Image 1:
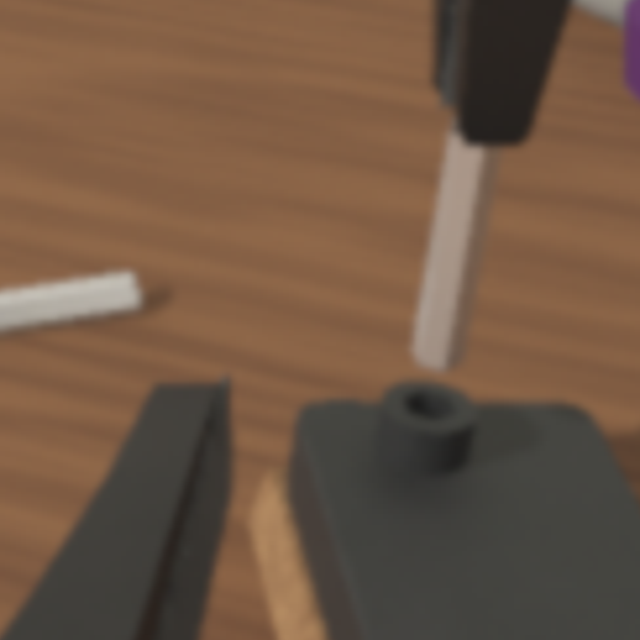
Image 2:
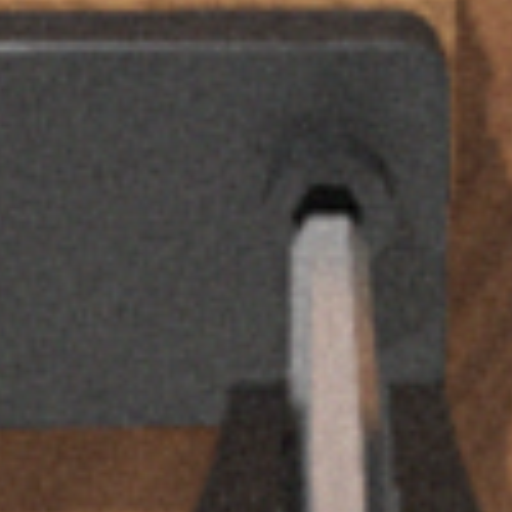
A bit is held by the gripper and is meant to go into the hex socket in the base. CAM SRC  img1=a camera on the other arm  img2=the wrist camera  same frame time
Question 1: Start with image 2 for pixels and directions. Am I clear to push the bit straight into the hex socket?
Yes. It's lined up and straight, so guide it straight in.
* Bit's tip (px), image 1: [437, 360]
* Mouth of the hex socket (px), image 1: [429, 405]
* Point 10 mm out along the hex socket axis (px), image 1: [440, 343]
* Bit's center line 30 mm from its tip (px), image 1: [471, 168]
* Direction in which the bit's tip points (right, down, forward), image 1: [-0.16, 0.94, 0.30]
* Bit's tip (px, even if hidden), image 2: [328, 244]
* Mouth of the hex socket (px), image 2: [328, 216]
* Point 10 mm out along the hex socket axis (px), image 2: [330, 255]
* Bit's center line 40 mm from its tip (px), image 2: [335, 443]
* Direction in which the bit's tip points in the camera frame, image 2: [-0.02, -0.27, 0.96]
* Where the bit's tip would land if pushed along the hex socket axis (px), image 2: [327, 215]
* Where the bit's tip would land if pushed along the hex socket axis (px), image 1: [429, 405]
